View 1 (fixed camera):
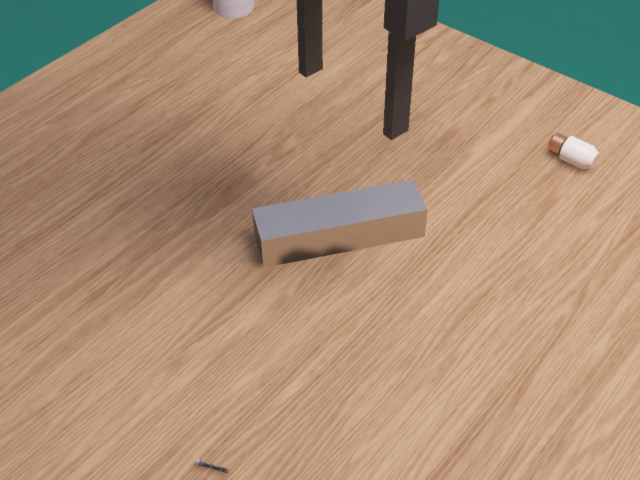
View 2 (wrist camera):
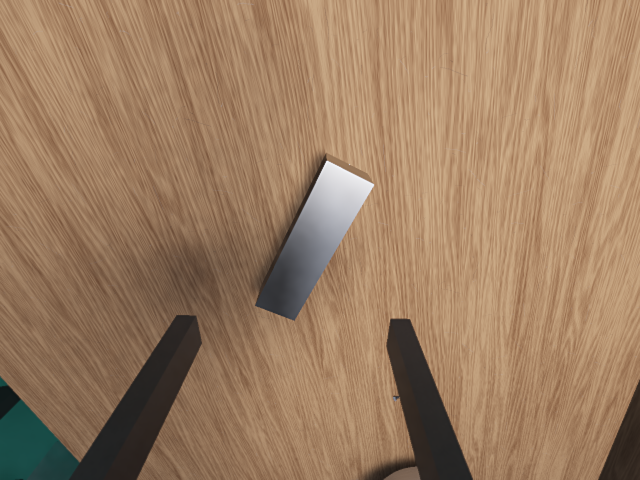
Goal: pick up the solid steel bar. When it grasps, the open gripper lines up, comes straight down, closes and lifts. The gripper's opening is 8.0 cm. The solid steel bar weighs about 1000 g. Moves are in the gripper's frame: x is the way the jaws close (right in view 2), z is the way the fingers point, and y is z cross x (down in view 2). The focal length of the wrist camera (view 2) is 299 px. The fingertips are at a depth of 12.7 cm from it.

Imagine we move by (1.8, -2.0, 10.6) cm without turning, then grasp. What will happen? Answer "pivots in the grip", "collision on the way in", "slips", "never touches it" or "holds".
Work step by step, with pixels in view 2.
Open fingertips: (275, 203) and (387, 205)
Their height above the table: 1.7 cm
Way in: clear.
The fingers overlap it by 1.2 cm from their tips.
Width at the pads: 4.5 cm
Once gripped, the pads press on it about 25° from head-on.
Weight: about 1000 g
Center of mass: (309, 242), 3.5 cm horizontally from the middle of where it's gripped
That's more twist than the pads can resist.
Answer: pivots in the grip
